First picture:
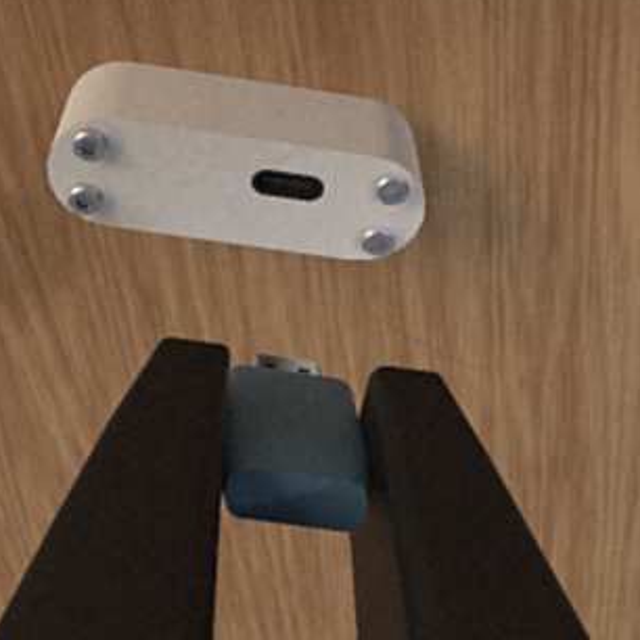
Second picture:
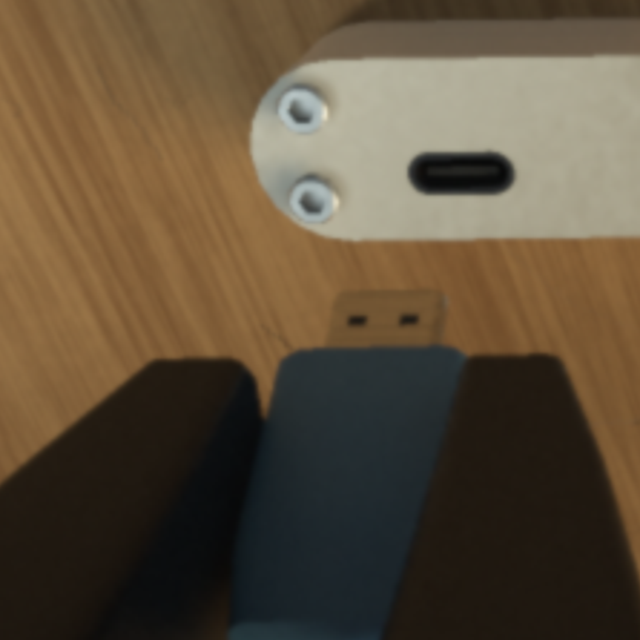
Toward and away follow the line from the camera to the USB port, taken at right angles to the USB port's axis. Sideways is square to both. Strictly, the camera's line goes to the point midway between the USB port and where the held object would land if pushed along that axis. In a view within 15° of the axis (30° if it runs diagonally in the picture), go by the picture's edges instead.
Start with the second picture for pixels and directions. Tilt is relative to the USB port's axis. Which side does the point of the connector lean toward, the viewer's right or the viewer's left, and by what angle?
The viewer's left, 11°

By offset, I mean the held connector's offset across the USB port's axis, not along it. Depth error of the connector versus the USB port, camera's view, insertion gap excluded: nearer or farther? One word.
nearer

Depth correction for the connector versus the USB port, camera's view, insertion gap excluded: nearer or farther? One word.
farther

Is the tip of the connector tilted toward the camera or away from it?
toward

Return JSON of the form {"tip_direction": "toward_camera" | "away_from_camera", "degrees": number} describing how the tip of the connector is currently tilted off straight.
{"tip_direction": "toward_camera", "degrees": 19}

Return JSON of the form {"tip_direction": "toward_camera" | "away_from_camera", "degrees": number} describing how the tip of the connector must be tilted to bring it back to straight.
{"tip_direction": "away_from_camera", "degrees": 19}

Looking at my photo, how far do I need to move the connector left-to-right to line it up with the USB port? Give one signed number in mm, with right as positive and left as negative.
+0.6 mm

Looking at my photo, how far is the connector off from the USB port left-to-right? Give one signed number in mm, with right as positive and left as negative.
-0.6 mm
